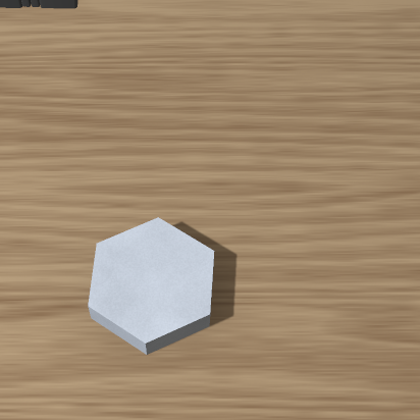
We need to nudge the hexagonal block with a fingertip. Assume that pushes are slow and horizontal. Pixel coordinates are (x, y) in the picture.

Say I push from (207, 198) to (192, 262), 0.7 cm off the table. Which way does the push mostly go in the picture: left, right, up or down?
down

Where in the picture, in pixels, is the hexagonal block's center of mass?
(152, 284)

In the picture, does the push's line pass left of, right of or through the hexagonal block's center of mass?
Right of it

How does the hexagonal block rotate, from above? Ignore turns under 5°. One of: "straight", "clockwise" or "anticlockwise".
clockwise
